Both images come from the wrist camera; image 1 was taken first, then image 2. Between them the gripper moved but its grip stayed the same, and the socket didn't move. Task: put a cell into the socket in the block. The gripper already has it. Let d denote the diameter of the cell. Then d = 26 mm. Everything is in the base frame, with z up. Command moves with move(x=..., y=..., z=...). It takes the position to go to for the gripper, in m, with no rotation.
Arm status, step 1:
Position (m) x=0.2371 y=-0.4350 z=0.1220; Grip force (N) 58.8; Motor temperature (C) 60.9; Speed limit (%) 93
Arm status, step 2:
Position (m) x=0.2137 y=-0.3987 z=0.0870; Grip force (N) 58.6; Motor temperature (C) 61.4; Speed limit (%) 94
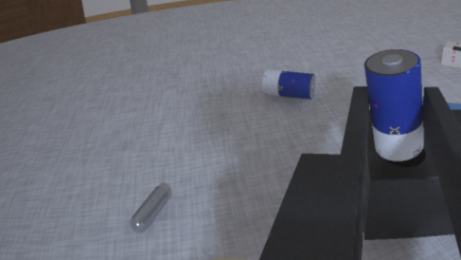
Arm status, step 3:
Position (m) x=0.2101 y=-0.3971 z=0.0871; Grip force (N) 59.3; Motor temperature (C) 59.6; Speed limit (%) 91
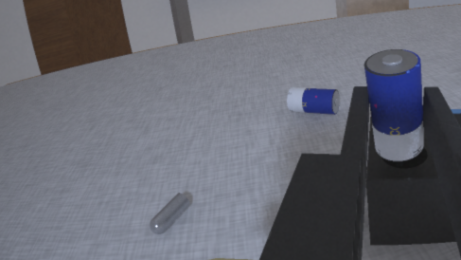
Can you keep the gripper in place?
move(x=0.2101, y=-0.3971, z=0.0871)

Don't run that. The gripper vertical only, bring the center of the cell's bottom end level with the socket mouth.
move(x=0.2101, y=-0.3971, z=0.0760)
